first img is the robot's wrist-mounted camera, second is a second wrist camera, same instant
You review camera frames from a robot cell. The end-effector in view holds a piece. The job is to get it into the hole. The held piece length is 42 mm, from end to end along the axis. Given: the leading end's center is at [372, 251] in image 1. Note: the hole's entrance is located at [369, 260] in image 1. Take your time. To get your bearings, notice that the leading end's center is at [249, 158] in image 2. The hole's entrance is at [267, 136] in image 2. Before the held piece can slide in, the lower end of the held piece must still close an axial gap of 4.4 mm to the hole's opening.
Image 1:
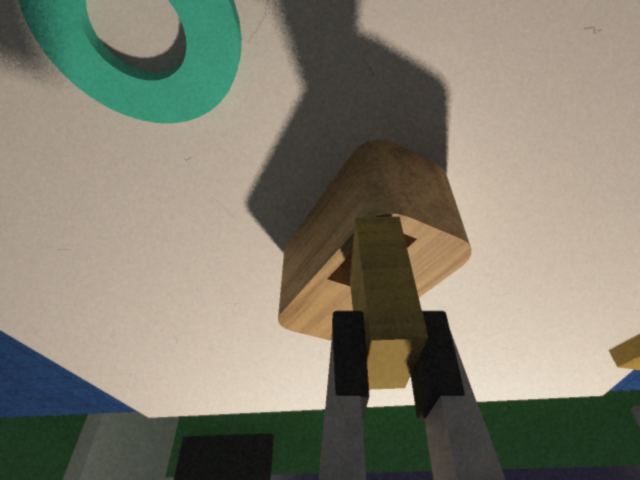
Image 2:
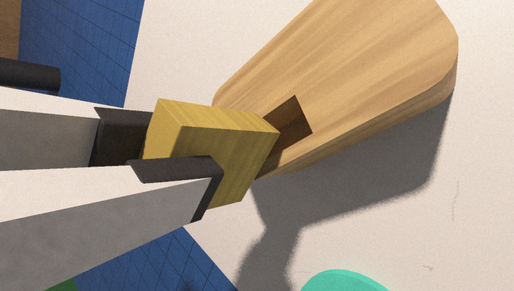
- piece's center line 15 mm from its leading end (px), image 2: [222, 160]
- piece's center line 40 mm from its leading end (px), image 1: [389, 360]
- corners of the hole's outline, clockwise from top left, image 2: [231, 139], [295, 94], [313, 133], [244, 172]
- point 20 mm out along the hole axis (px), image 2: [233, 136]
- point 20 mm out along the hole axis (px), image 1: [373, 305]

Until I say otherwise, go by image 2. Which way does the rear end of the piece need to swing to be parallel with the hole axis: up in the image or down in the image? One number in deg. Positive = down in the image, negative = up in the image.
1.3

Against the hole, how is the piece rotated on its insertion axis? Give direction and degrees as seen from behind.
Anticlockwise 28.4°

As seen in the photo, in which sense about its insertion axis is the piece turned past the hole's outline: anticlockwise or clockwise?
anticlockwise
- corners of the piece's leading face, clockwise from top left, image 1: [355, 217], [399, 215], [385, 278], [349, 280]
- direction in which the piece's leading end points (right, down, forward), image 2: [0.64, 0.00, 0.77]

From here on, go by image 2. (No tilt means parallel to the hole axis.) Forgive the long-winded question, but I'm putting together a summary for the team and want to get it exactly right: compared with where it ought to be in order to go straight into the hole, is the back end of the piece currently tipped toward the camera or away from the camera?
Away
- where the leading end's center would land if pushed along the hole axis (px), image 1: [371, 241]

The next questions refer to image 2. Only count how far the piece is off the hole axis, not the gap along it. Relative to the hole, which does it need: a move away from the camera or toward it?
toward

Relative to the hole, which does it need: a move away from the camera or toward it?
toward

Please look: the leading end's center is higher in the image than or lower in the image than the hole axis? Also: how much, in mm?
lower, 8.8 mm

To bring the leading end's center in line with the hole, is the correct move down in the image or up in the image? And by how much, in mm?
up, 8.8 mm
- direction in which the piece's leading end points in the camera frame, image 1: [-0.04, -0.76, 0.65]
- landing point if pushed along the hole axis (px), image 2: [256, 158]
